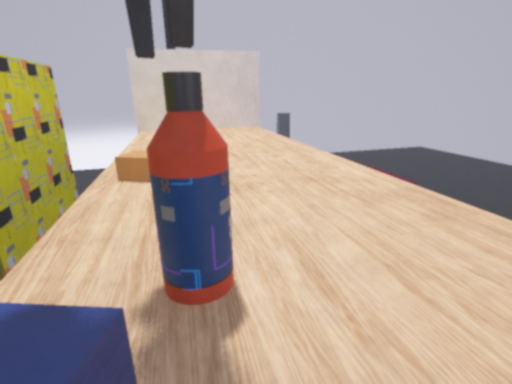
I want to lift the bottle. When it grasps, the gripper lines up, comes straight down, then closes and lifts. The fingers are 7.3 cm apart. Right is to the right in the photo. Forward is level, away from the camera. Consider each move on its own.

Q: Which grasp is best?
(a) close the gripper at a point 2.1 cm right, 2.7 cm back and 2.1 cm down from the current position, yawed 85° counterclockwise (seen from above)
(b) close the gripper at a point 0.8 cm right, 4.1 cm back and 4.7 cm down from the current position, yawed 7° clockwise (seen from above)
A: (a)

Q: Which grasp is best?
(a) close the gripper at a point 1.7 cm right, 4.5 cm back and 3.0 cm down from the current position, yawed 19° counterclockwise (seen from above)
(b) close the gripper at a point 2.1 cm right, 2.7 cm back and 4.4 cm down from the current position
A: (b)

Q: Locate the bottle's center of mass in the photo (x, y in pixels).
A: [193, 207]
